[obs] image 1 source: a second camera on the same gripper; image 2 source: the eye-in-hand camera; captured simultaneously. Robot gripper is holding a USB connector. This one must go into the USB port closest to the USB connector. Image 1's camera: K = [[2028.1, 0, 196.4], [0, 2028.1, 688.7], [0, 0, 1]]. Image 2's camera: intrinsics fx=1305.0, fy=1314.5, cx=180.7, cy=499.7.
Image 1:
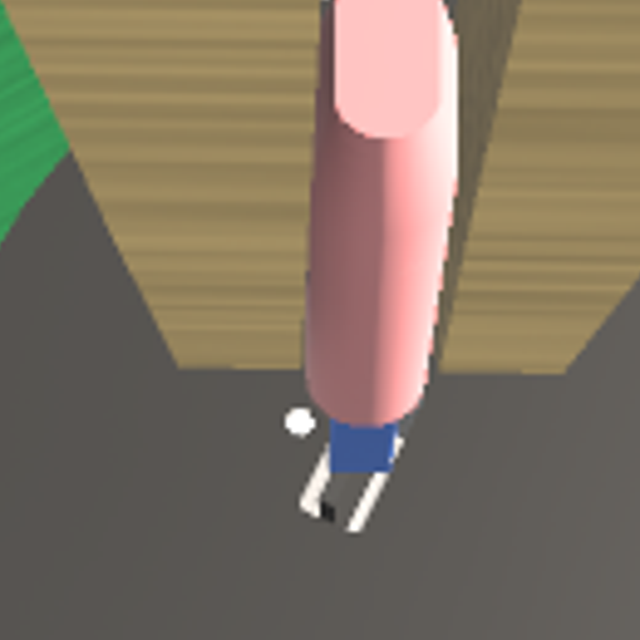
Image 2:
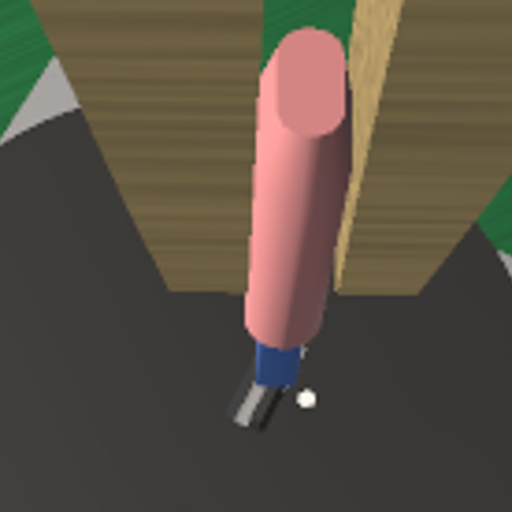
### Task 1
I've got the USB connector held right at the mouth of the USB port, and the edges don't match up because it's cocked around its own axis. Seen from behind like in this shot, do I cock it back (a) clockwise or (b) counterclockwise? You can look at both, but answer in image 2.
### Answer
a
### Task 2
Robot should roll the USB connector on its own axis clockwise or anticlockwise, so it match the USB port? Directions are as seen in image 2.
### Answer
clockwise
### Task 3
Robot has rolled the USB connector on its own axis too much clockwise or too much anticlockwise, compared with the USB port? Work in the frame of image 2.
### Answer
anticlockwise
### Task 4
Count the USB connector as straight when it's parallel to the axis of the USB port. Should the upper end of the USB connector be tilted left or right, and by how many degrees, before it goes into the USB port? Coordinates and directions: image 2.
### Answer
Right, 2 degrees
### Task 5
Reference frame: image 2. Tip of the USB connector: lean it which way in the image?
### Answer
Left
